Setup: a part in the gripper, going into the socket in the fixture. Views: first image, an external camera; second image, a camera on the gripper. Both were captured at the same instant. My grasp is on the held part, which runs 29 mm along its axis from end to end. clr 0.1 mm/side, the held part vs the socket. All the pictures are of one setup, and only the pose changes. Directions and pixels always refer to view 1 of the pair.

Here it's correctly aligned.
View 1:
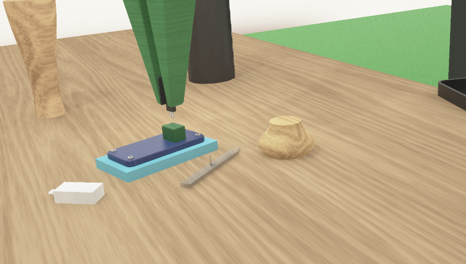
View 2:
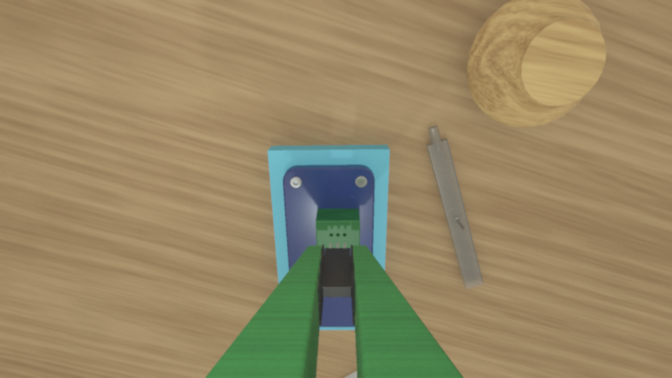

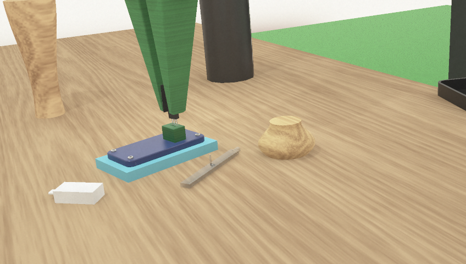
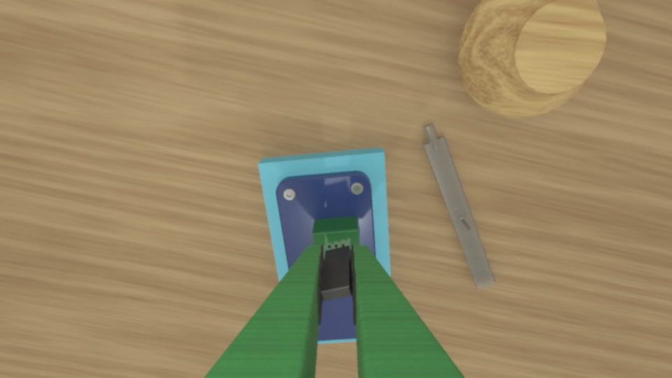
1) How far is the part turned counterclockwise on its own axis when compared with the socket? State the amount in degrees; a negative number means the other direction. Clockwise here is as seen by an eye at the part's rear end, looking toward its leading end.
10
